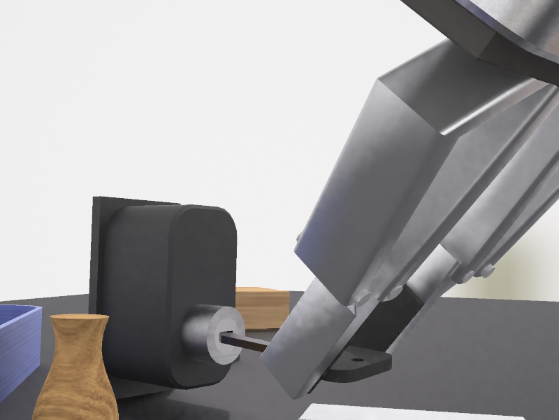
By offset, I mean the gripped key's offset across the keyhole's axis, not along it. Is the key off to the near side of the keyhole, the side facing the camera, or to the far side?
near
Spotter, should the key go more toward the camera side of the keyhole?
No
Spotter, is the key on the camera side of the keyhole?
Yes
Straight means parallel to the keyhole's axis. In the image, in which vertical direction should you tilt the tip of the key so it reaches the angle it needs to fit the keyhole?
Down
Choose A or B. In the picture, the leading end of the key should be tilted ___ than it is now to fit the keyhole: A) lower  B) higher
A
